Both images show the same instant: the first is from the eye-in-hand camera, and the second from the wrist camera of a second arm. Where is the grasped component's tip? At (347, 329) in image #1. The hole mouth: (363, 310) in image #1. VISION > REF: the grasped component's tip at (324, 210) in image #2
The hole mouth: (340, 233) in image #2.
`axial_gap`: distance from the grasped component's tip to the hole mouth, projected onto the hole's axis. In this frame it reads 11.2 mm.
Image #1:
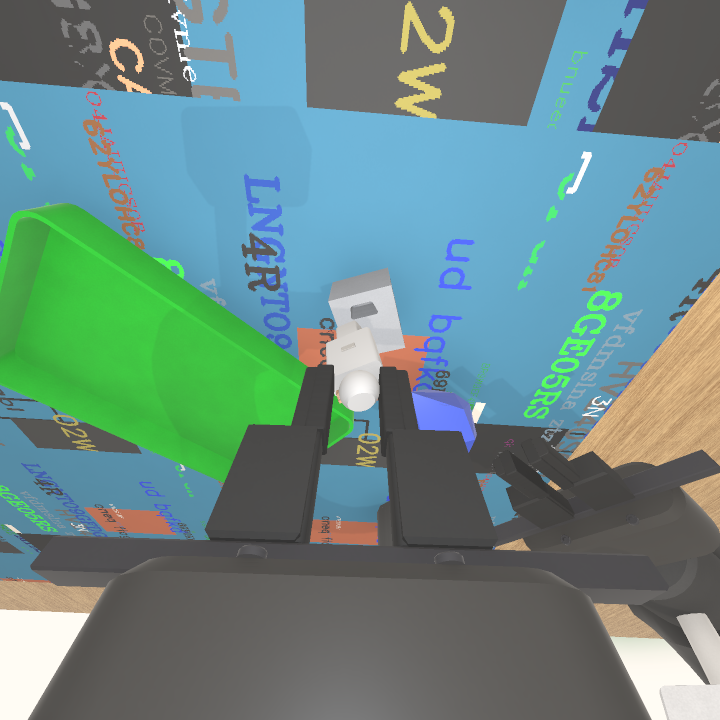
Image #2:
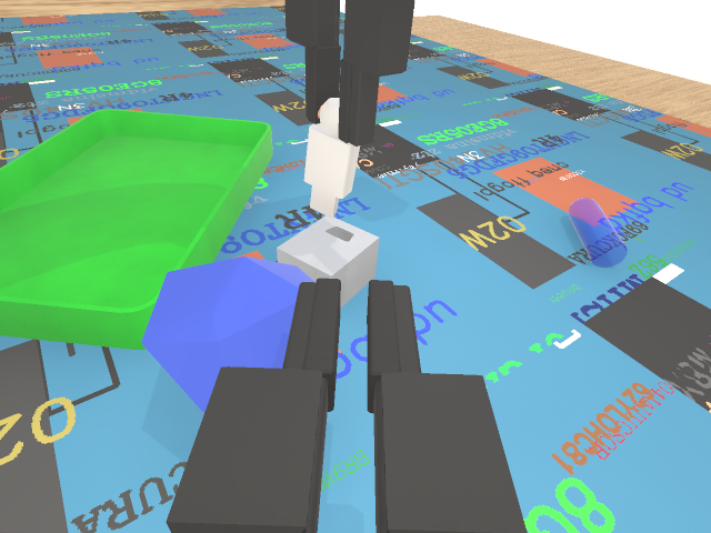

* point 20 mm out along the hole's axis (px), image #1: (362, 330)
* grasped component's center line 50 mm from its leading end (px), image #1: (360, 395)
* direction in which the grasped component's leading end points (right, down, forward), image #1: [-0.11, -0.55, 0.83]
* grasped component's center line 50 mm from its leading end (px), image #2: (338, 110)
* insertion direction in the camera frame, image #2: [-0.05, 0.78, 0.63]
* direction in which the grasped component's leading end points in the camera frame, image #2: [-0.16, 0.71, 0.68]
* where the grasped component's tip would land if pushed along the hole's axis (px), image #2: (324, 229)
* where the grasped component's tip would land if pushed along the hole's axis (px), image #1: (348, 318)
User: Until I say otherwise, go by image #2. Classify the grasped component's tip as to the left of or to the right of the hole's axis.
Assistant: left
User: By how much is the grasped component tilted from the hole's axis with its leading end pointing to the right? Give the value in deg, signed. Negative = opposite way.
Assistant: -6
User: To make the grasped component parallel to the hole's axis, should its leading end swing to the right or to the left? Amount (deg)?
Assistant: right, 6°
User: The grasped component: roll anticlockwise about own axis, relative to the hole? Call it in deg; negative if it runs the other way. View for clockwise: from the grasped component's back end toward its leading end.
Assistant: 6
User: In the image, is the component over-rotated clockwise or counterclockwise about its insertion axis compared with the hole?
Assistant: counterclockwise
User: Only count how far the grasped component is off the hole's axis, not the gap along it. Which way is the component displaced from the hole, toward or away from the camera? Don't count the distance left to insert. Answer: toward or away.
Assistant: away
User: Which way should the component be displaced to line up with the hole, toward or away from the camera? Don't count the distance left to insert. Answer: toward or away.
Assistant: toward
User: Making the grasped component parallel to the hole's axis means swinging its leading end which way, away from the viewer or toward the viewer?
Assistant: toward
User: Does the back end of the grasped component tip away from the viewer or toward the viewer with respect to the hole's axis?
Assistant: toward
